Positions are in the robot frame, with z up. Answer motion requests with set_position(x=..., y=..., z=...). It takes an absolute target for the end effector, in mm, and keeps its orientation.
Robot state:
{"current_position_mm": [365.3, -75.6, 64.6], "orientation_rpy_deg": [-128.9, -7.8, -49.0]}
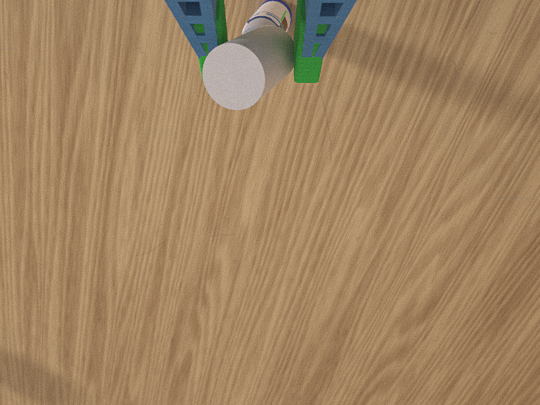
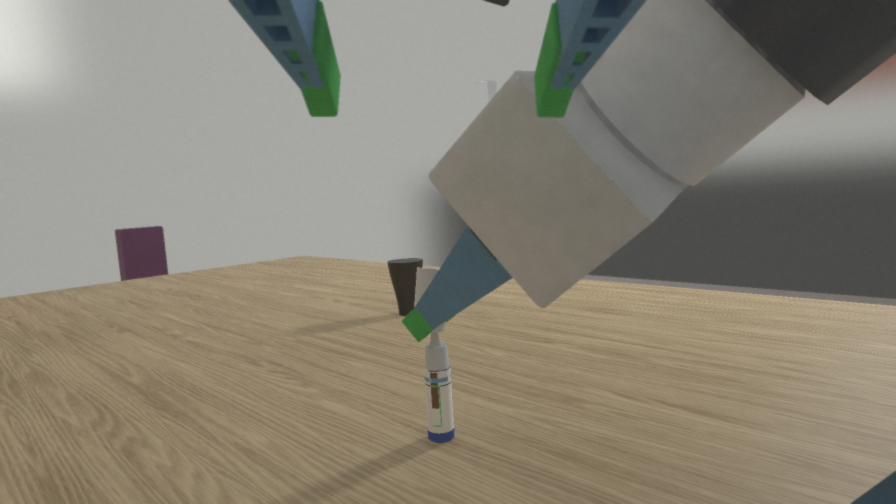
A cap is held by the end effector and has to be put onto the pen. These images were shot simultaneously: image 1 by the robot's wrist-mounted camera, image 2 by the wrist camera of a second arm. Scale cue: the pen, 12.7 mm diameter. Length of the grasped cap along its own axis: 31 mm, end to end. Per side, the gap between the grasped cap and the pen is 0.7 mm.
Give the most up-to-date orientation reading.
[-128.9, -7.8, -49.0]
